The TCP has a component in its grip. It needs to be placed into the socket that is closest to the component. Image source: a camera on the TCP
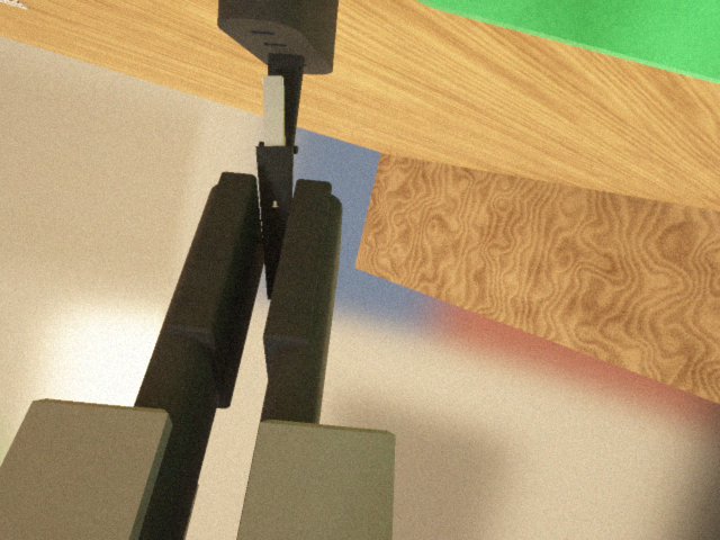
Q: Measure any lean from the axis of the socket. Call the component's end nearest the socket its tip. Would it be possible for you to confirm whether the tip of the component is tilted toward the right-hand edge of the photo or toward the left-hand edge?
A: It is tilted toward the left-hand edge.
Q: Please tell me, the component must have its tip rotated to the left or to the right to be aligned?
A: To the right.
